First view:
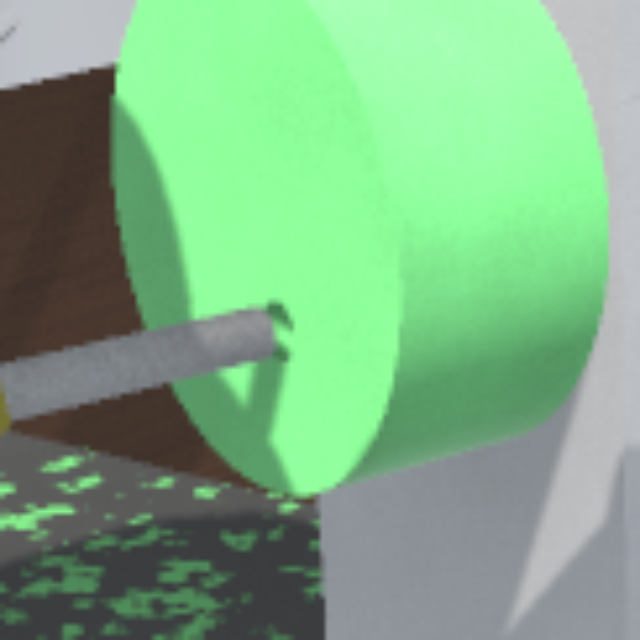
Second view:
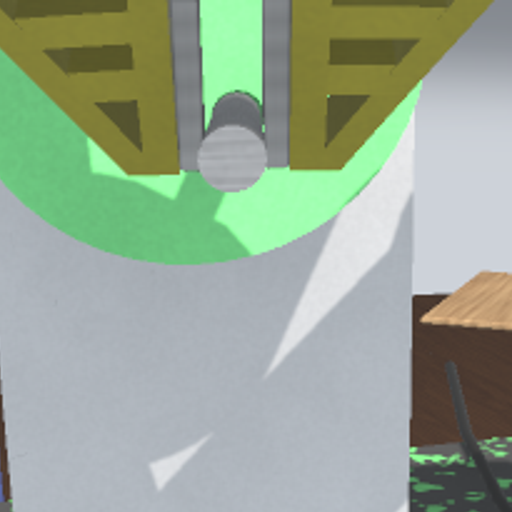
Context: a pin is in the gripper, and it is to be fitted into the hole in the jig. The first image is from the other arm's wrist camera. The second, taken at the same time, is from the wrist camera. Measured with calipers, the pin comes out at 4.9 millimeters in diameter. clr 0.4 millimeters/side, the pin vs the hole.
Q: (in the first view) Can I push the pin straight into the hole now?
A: Yes. It's lined up and straight, so push it straight in.
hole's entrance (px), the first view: (278, 330)
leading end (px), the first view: (261, 332)
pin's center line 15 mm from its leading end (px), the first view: (112, 367)
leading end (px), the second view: (236, 115)
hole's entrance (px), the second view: (237, 116)
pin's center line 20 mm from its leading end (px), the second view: (235, 129)
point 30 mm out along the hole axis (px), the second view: (236, 136)
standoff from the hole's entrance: 1.7 mm
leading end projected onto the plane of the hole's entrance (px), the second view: (236, 114)
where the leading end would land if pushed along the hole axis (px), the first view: (277, 328)
